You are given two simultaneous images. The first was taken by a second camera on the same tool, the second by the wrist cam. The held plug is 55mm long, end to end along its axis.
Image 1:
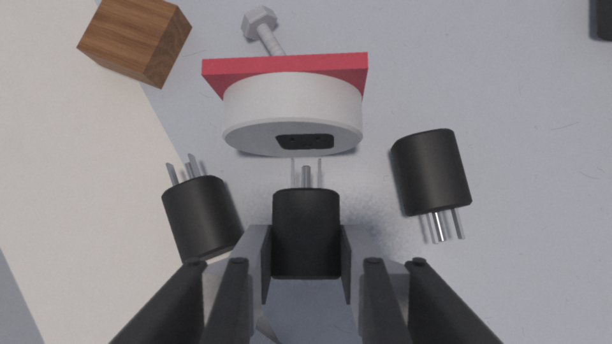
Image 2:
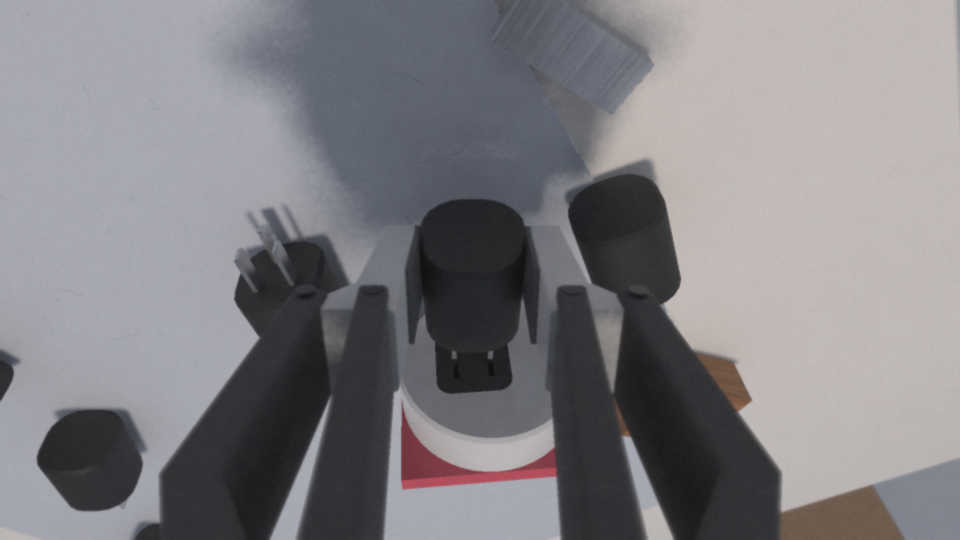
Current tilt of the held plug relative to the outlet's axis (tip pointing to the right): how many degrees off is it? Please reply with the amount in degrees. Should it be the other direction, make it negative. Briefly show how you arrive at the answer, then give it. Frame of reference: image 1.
Tip at (306, 163)
50 mm back along its center line: (305, 268)
If it were straight, that would be at (306, 268)
The difference has a component of 0.6 px to the left
At about 2.17 px/mm, that's 0.6 / 2.17 = 0.3 mm
Its back end leans asin(0.3 / 50) = 0° that way
So: 0
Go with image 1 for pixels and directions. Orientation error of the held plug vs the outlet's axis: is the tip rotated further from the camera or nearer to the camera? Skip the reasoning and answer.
Further
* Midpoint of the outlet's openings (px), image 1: (305, 142)
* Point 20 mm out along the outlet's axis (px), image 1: (306, 182)
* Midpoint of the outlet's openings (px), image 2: (472, 358)
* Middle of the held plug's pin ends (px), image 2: (472, 339)
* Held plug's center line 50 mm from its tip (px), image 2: (472, 244)
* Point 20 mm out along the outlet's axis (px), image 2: (472, 323)
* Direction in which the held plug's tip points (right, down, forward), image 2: [-0.01, 0.66, 0.75]
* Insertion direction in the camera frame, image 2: [-0.01, 0.71, 0.70]
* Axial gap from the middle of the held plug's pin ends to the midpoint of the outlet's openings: 10.4 mm
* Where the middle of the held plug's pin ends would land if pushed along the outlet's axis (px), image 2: (472, 357)
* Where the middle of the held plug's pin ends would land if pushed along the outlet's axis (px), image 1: (306, 142)
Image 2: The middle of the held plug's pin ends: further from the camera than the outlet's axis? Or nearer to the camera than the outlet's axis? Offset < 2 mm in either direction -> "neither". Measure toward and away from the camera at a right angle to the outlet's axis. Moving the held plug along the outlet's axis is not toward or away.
neither
